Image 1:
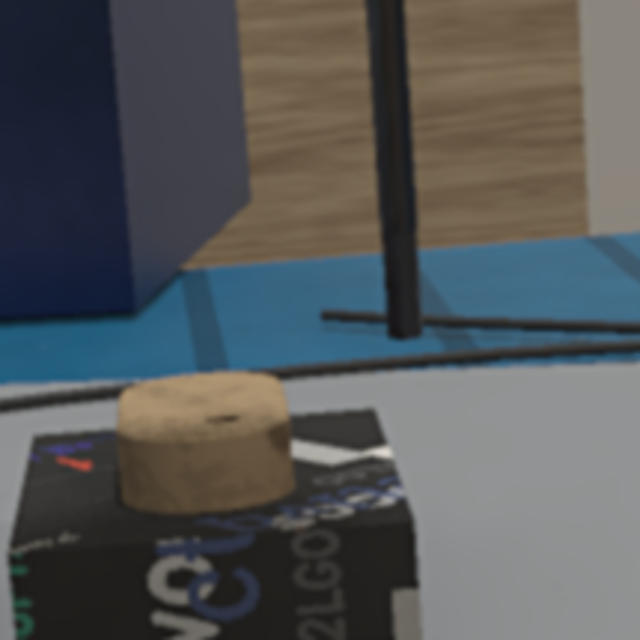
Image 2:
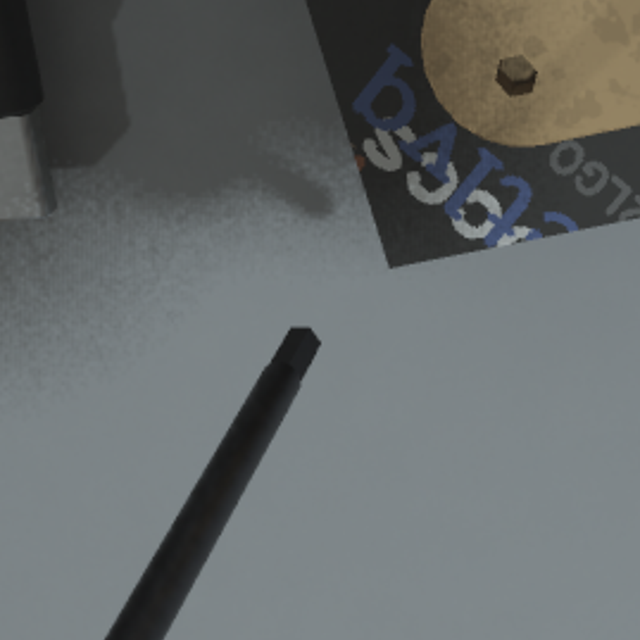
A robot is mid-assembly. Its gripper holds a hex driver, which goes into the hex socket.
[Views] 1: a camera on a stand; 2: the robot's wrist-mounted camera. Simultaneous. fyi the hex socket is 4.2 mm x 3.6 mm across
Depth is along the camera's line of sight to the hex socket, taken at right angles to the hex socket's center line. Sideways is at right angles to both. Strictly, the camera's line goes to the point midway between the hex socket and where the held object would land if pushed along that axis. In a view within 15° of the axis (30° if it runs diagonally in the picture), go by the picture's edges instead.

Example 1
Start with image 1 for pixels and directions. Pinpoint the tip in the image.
(405, 337)
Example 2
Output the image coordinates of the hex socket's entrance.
(222, 418)
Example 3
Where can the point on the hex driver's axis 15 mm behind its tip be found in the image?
(395, 176)
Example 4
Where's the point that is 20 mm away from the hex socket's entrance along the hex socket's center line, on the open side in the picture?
(207, 224)
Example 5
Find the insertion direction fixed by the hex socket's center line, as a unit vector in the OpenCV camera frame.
[0.07, 0.96, 0.26]
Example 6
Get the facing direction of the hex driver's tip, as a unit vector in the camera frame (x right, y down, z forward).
[0.07, 0.96, 0.26]
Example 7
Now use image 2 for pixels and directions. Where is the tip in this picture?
(302, 342)
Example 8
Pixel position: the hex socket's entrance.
(516, 76)
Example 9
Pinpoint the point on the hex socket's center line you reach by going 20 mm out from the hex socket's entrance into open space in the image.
(488, 134)
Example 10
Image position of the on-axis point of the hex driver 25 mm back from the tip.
(244, 444)
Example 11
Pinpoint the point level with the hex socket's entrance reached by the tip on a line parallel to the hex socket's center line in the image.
(325, 302)
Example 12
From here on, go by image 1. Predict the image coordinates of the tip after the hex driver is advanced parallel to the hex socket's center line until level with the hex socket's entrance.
(413, 455)
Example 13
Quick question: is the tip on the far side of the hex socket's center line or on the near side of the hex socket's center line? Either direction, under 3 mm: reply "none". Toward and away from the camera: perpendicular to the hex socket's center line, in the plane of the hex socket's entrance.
Near side
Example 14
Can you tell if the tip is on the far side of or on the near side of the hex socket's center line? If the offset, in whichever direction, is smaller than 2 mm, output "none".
Near side
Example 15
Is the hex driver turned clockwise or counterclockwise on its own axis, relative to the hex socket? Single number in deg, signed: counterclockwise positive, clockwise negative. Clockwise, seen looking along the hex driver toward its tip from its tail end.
-12
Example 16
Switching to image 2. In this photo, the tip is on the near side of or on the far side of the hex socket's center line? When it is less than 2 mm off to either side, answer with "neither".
Far side
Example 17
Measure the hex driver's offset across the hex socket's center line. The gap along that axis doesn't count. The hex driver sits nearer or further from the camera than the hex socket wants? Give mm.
Further, 30 mm.
